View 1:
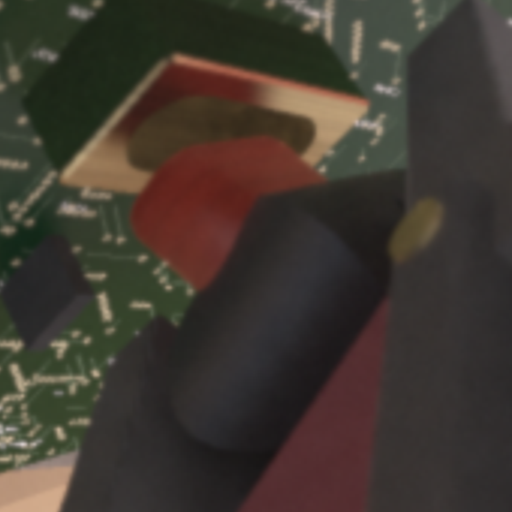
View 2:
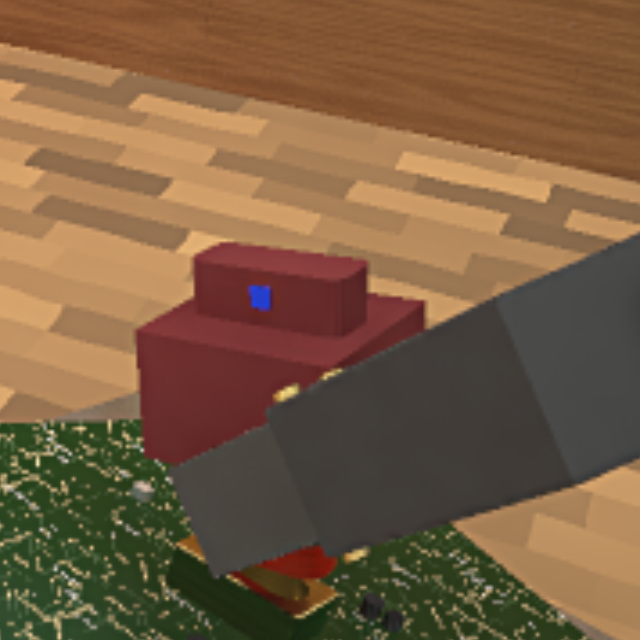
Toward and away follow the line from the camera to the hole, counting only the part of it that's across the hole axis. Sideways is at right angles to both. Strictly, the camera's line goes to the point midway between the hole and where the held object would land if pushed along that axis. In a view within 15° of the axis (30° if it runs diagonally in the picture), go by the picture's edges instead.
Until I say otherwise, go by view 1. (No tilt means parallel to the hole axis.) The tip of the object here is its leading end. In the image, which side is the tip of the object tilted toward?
Left
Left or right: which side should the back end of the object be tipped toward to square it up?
Left
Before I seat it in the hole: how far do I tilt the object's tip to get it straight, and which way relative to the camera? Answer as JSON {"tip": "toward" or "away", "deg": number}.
{"tip": "away", "deg": 7}
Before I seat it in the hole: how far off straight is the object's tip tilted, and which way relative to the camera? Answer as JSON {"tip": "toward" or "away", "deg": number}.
{"tip": "toward", "deg": 7}
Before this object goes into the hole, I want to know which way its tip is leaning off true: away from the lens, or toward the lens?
Toward the lens
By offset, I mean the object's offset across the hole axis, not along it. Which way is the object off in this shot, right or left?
It's off to the left.
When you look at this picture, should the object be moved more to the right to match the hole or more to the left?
right
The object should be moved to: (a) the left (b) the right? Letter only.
b
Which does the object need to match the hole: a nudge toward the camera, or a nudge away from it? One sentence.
It needs a nudge away from the camera.
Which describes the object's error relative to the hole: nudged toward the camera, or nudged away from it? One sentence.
It's nudged toward the camera.
